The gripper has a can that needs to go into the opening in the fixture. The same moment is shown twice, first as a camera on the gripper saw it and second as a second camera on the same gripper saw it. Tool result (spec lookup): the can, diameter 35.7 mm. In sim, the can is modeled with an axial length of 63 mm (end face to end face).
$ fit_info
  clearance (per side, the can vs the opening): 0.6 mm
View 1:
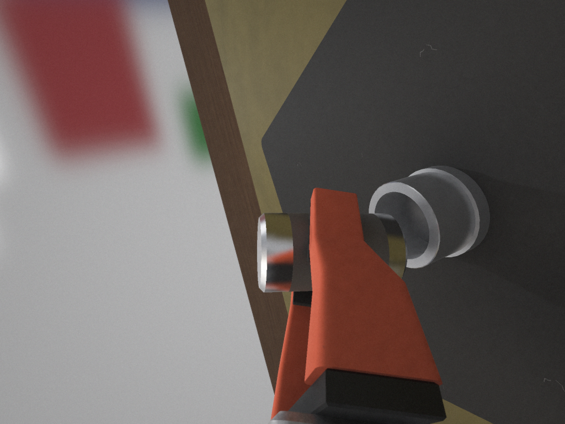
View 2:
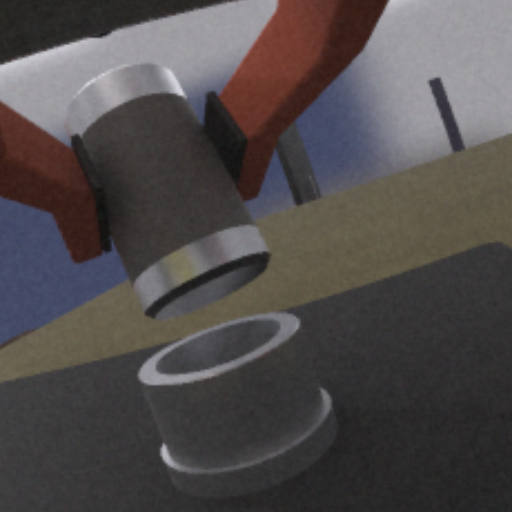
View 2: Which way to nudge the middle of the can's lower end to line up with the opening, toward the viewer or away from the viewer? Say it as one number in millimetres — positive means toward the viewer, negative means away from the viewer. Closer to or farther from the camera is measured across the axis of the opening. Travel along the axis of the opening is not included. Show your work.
View 2: leading end at (212, 293), opening at (217, 345)
View 1: leading end at (388, 250), opening at (399, 225)
Let g be the gap along the axis, d the offset away from view 2's camera, and s the offset to the right in view 2
s ≈ 3.2 mm
In view 2 it looks 13.1 mm out along the axis: 0.96 g + 0.27 d = 13.1
In view 1 it looks 9.3 mm across the axis (down is positive): -0.98 d - 0.19 s = 9.3
Solving: g = 16.5 mm, d = -10.1 mm
Answer: -10.1
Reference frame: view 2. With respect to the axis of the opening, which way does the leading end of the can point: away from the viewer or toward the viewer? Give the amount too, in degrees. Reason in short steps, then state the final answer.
If it were straight, the can would be seen about 80° from end-on
It's seen about 100° from end-on
Its rear end leans 100 - 80 = 20° away from the viewer, so its leading end points toward the viewer
Answer: 20 degrees toward
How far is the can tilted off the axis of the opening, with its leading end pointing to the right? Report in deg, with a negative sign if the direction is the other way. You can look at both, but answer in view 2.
+6
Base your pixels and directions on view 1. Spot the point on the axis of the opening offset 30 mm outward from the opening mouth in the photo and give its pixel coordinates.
(353, 242)
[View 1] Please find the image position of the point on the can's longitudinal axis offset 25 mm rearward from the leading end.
(339, 250)
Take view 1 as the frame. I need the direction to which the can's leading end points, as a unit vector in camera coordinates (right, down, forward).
[0.99, 0.01, 0.14]
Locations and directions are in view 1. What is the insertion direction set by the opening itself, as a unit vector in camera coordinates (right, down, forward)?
[0.89, -0.25, 0.37]
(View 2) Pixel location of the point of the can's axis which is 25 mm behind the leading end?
(172, 209)
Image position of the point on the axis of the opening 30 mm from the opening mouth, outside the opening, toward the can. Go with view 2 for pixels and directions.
(181, 244)
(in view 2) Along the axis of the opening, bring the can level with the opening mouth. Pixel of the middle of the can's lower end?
(232, 351)
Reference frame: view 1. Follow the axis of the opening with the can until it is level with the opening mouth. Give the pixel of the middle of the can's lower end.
(413, 240)
